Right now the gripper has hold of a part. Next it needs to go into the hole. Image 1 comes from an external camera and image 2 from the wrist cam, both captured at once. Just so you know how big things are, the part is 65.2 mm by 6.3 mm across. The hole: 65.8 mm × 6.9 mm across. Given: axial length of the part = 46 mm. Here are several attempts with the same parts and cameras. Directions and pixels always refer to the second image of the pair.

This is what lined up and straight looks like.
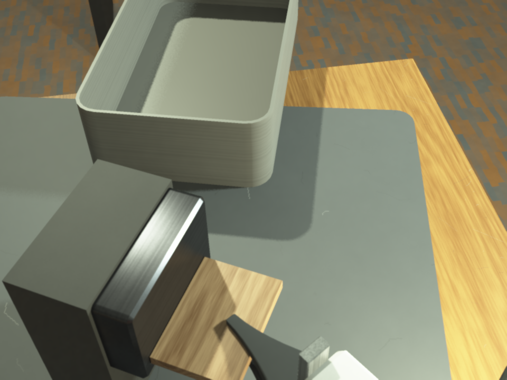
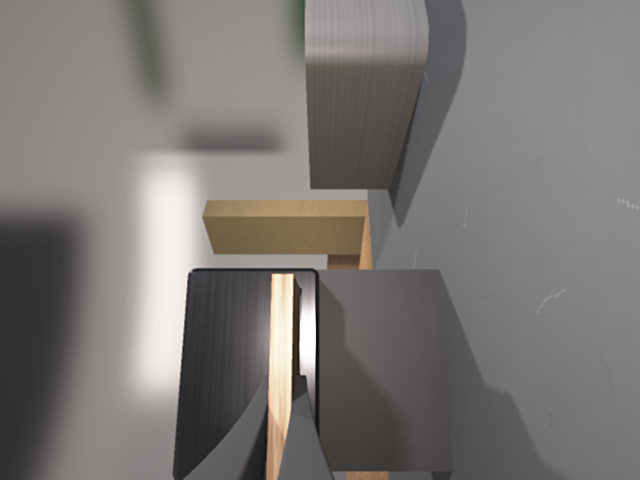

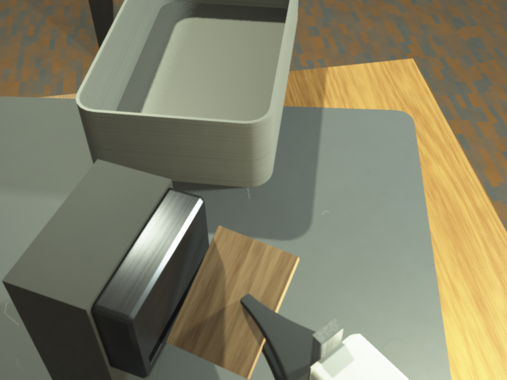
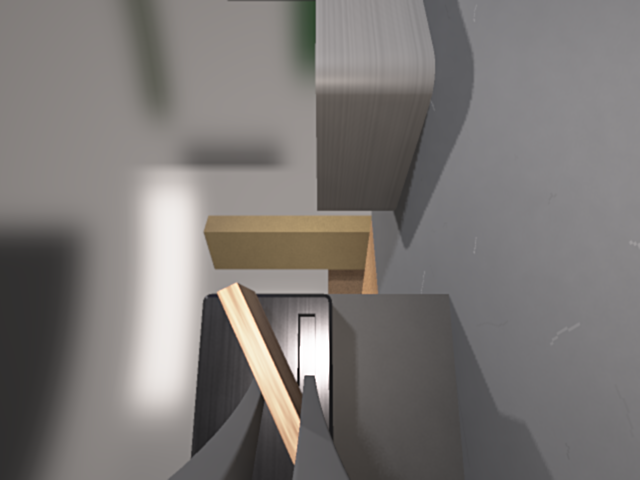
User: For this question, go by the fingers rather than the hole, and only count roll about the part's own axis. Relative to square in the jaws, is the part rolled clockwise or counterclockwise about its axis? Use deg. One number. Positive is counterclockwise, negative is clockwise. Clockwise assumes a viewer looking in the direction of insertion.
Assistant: 26.4
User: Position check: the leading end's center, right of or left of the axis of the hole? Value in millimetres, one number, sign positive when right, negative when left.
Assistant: -9
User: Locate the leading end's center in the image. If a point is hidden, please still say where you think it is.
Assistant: (282, 370)

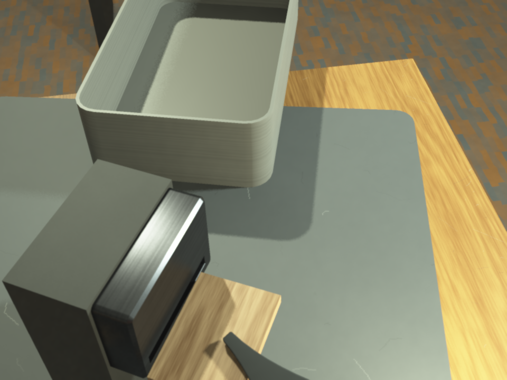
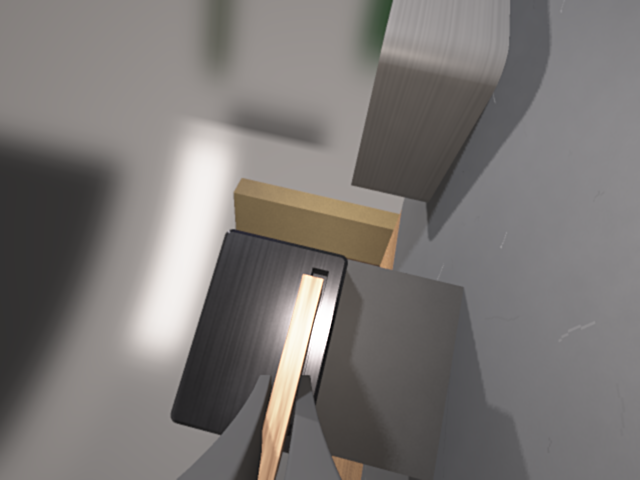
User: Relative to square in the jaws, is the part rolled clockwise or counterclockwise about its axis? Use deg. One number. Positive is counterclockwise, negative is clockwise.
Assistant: -14.0
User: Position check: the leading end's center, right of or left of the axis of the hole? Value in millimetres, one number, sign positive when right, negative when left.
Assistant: -3
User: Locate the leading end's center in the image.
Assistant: (293, 374)

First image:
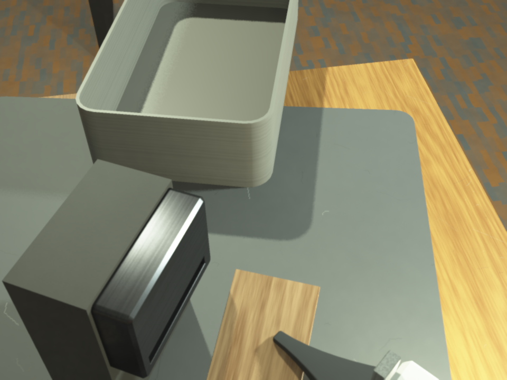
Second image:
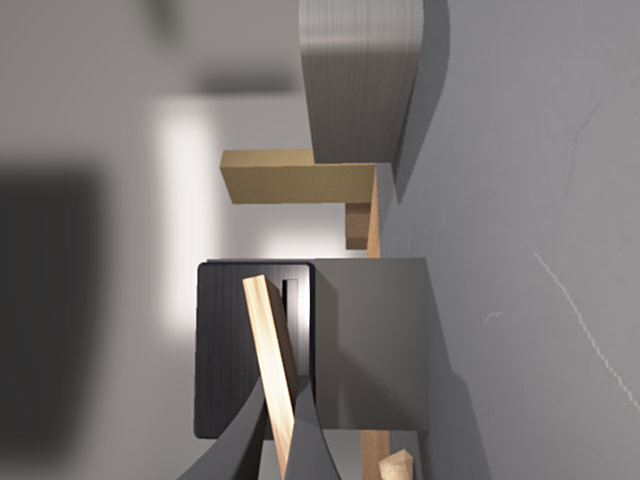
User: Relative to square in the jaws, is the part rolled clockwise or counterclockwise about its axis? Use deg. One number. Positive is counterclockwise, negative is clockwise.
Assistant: 13.6
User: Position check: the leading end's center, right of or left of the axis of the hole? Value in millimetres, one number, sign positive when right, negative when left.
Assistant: 3
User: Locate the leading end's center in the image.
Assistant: (289, 372)
